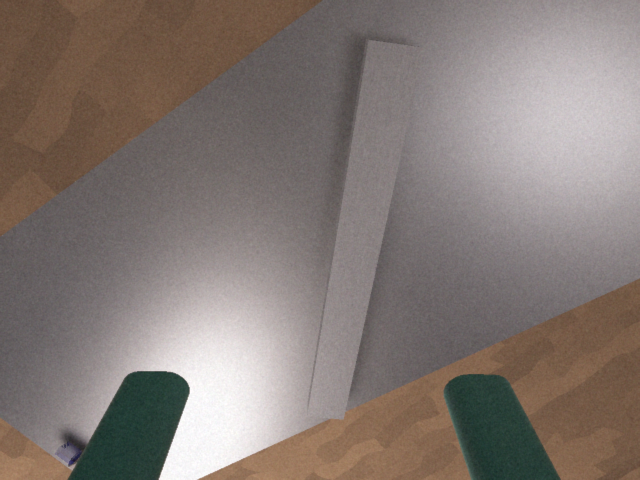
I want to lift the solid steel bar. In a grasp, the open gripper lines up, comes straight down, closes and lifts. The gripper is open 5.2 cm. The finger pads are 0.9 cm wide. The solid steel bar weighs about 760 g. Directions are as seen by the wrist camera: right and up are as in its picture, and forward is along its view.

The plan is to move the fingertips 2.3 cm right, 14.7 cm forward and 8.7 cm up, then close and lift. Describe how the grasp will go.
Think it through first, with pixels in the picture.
Open fingertips: (313, 135) and (408, 136)
Their height above the table: 0.7 cm
Way in: clear.
The fingers overlap it by 0.7 cm from their tips.
Width at the pads: 2.7 cm
Once gripped, the pads press on it about 5° from head-on.
Weight: about 760 g
Center of mass: (352, 265), 8.2 cm horizontally from the middle of where it's gripped
That's more twist than the pads can resist.
Answer: It swings in the fingers, since they grip too far from its center of mass.

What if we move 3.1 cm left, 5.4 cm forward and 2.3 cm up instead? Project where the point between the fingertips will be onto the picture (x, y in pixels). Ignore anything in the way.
(226, 262)
